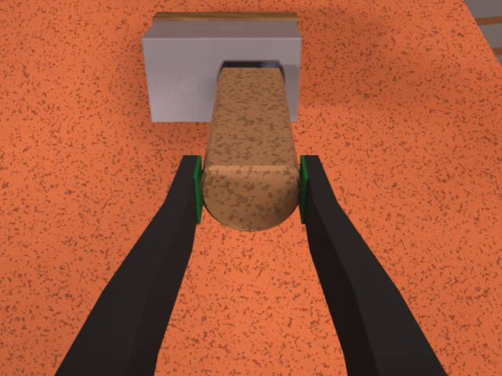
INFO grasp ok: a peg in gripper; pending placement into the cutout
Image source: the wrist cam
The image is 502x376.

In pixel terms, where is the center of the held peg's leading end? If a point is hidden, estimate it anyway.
[250, 85]

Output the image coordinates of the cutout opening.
[251, 80]

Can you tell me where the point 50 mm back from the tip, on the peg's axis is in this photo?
[250, 126]

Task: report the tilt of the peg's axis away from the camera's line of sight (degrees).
20°

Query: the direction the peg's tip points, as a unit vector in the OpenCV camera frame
[0.00, -0.53, 0.85]

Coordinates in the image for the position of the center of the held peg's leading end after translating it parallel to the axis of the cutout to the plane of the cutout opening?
[250, 80]

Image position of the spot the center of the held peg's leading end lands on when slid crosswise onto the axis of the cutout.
[251, 85]

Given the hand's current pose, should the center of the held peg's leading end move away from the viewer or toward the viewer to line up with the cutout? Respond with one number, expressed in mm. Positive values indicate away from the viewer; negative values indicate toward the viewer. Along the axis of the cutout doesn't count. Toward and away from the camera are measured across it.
0.1
